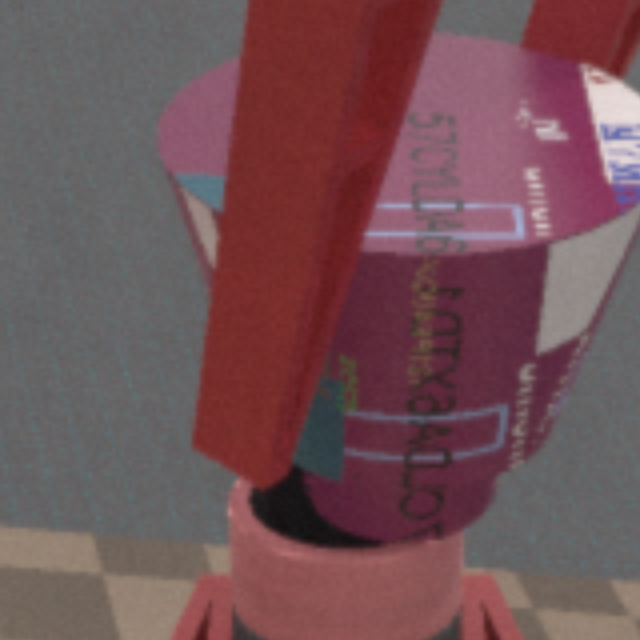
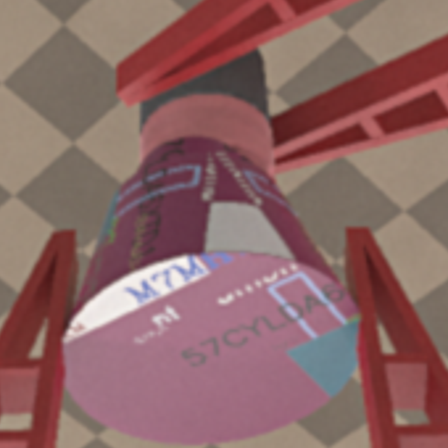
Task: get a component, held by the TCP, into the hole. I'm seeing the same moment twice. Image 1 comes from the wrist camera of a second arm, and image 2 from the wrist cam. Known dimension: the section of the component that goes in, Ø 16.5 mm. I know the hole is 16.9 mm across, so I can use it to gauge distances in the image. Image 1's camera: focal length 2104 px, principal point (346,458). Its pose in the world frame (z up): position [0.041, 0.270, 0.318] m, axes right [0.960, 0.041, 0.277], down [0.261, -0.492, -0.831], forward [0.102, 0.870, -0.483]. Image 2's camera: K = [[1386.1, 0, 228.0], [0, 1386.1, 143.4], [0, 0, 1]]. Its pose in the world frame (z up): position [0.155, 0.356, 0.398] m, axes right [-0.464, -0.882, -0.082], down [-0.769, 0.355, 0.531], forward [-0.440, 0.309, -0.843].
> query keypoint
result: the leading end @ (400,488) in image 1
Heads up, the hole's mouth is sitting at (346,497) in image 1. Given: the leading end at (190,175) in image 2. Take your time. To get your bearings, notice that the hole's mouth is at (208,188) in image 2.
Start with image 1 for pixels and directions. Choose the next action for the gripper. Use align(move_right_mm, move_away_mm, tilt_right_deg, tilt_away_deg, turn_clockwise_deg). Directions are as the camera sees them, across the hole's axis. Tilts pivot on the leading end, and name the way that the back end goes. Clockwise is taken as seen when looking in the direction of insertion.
align(-4.6, -0.4, -1, 4, 0)
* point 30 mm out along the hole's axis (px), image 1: (346,169)
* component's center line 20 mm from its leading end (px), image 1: (407,284)
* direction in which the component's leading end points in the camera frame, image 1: [-0.02, 0.83, 0.56]
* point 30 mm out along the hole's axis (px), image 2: (217,355)
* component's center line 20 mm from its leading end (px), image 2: (203,277)
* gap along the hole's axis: 0.0007 m
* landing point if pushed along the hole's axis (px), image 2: (190,171)
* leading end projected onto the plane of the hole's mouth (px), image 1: (400,495)
